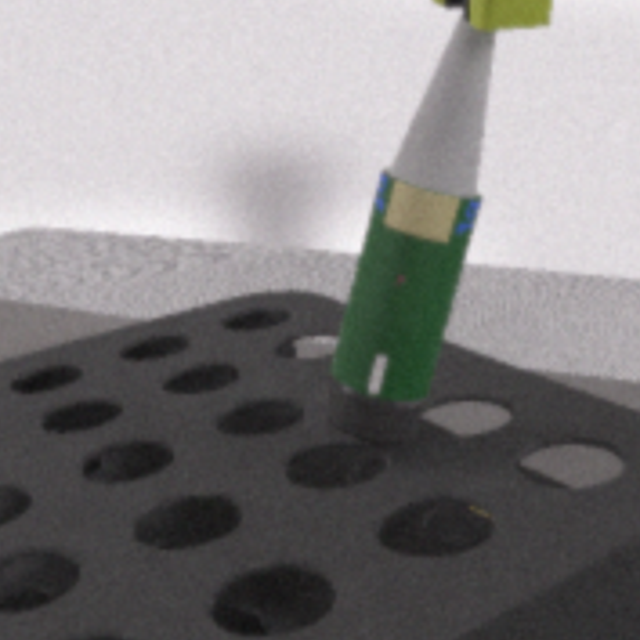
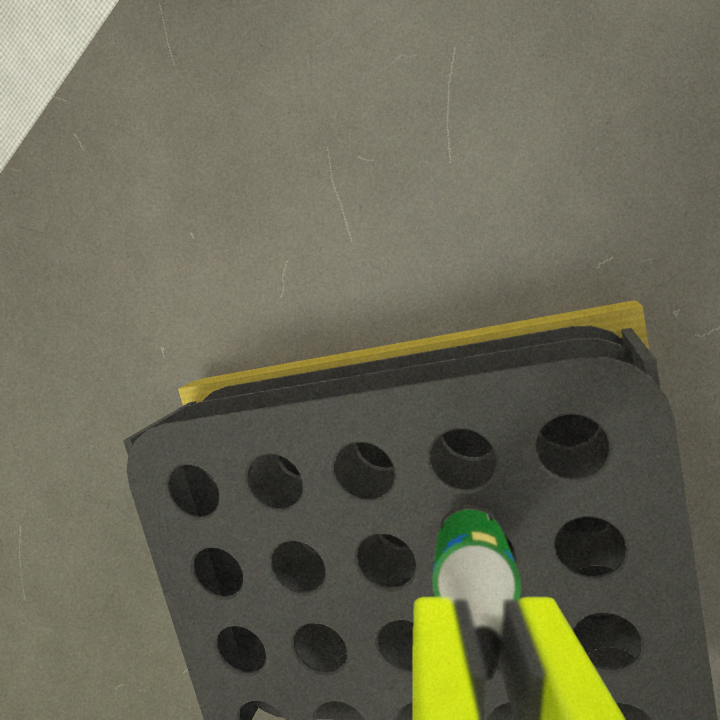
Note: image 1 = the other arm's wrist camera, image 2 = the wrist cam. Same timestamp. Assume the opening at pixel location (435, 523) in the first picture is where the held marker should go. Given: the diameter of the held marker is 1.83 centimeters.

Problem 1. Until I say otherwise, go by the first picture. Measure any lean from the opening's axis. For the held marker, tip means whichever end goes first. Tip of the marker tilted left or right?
Left

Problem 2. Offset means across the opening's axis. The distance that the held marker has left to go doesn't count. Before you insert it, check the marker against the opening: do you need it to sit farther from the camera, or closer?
Closer

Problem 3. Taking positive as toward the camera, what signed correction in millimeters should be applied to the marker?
+31 mm

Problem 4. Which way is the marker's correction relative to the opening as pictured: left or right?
Right

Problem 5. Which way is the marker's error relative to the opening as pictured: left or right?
Left

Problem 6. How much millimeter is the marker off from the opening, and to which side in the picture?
10 mm to the left
